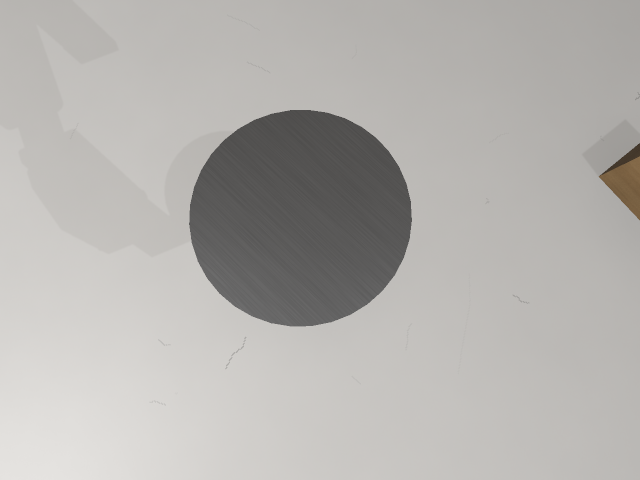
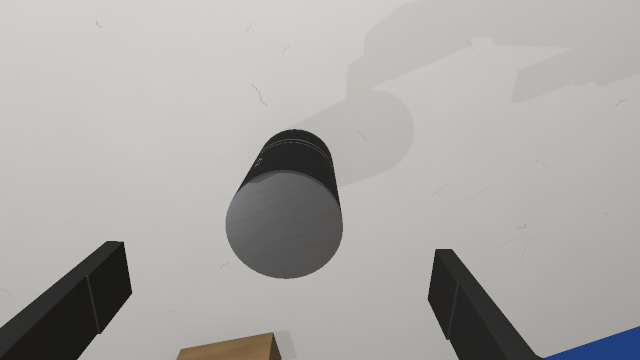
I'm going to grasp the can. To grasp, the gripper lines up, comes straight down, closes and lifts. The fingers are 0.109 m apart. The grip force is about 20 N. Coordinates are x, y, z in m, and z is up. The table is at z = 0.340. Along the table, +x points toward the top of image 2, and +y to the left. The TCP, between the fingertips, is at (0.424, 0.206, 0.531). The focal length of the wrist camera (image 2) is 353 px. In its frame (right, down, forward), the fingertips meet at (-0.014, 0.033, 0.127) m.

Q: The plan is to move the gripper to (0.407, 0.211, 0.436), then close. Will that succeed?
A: Yes.

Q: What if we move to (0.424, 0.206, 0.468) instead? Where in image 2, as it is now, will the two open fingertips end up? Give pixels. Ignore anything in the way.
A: (188, 200) and (394, 205)

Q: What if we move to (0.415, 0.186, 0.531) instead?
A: (186, 288) and (480, 294)
